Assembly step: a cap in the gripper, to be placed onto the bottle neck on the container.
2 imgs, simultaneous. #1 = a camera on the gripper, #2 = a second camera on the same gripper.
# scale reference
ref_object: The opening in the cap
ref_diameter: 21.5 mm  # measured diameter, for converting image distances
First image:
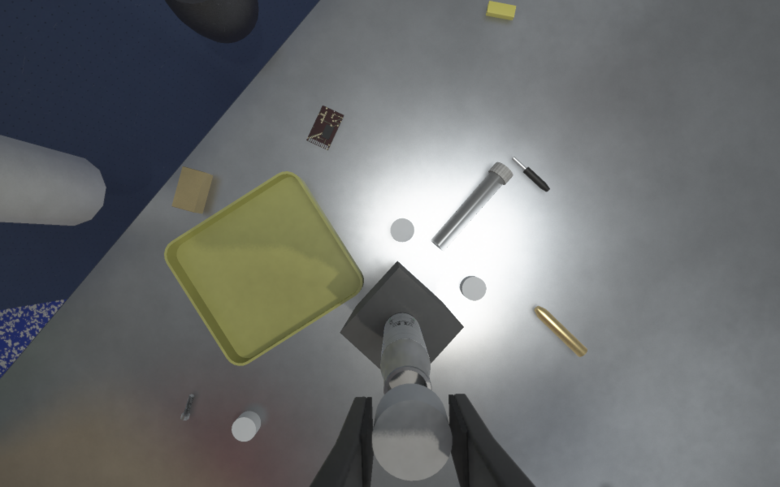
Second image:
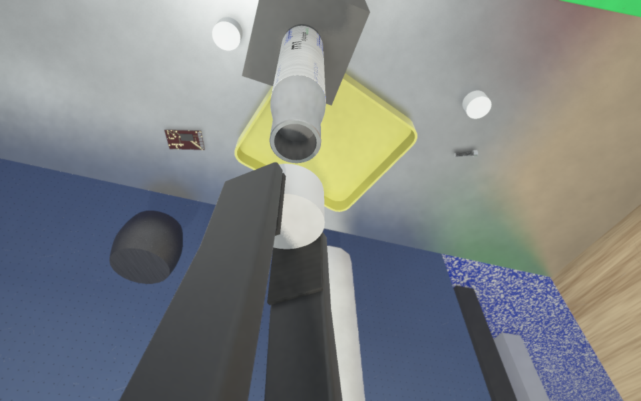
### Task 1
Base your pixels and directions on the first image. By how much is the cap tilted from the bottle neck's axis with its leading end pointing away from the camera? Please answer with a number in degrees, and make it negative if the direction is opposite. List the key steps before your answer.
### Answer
Leading end at (410, 418)
10 mm back along its center line: (411, 433)
If it were straight, that would be at (412, 433)
The difference has a component of 0.3 px closer to the camera
At about 3.15 px/mm, that's 0.3 / 3.15 = 0.1 mm
Its rear end leans asin(0.1 / 10) = 1° that way, so its leading end points farther from the camera
=> 1
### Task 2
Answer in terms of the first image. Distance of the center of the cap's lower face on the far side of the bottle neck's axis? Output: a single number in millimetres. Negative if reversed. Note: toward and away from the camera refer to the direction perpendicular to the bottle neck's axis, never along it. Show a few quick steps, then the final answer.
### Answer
The first image: leading end at (410, 418), bottle neck at (407, 390)
The second image: leading end at (287, 192), bottle neck at (295, 142)
Let g be the gap along the axis, d the offset away from the first image's camera, and s the offset to the right in the first image
s ≈ 0.1 mm
In the first image it looks 9.2 mm out along the axis: 0.37 g + 0.93 d = 9.2
In the second image it looks 16.7 mm out along the axis: 0.54 g - 0.47 d - 0.7 s = 16.7
Solving: g = 29.5 mm, d = -1.8 mm
=> -1.8
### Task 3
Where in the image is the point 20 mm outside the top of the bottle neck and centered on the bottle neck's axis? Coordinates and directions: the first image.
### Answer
(409, 411)
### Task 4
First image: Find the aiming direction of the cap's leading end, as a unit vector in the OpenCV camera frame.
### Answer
[0.03, 0.01, 1.00]
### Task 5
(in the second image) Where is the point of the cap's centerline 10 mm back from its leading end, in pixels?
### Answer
(285, 213)
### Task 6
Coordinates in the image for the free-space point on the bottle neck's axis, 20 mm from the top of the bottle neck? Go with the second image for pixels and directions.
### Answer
(293, 173)
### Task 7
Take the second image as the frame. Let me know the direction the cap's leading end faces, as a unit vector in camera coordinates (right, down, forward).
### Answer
[-0.01, -0.68, 0.73]
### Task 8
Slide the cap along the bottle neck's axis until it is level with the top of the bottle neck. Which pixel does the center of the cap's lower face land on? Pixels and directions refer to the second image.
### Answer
(291, 144)
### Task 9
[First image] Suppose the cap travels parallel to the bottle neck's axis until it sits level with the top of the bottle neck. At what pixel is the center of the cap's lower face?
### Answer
(407, 386)
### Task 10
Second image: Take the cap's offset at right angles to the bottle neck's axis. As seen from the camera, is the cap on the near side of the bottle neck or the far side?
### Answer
far
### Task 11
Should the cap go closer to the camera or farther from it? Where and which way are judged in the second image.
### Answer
Closer
